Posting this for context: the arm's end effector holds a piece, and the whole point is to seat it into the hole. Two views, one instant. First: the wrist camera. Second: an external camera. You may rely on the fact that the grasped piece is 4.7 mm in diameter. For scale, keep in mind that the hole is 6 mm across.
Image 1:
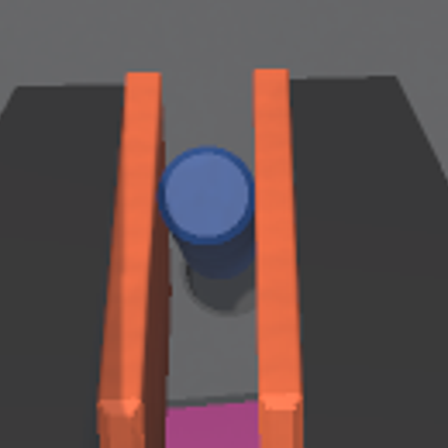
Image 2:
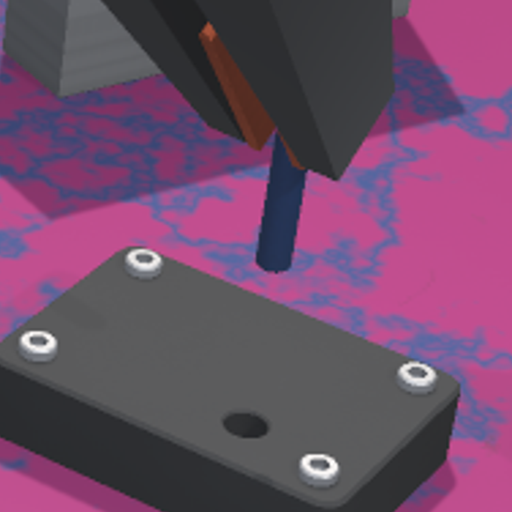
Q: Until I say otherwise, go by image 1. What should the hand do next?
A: It's lined up and straight, so guide it straight in.
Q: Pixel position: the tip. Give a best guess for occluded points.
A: (219, 241)
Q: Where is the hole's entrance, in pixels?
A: (228, 269)
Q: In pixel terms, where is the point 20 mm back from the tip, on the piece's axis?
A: (212, 215)
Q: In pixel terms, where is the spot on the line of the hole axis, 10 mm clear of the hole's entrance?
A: (225, 260)
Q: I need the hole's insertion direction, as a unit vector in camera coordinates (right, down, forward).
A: [-0.03, 0.19, 0.98]
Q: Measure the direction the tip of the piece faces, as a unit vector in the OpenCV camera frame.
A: [-0.04, 0.20, 0.98]
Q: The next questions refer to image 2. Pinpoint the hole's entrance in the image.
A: (246, 423)
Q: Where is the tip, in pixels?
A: (272, 264)
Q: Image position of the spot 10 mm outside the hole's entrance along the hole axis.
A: (256, 361)
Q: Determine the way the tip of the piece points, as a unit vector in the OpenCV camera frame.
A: [-0.06, 0.82, 0.57]
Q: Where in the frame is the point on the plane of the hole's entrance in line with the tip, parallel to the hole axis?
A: (247, 422)
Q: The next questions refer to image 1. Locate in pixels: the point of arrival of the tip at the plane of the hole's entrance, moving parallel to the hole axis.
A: (227, 264)
